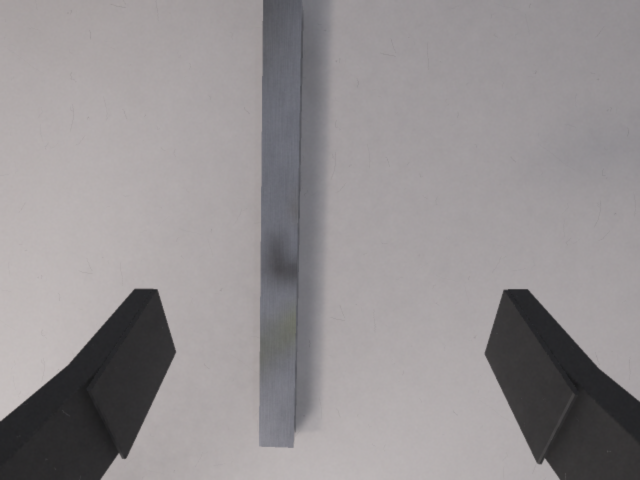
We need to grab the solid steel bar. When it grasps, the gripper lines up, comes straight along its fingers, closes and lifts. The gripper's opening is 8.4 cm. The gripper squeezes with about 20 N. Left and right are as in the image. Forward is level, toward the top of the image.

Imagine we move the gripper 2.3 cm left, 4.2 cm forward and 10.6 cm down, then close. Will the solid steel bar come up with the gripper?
Yes.
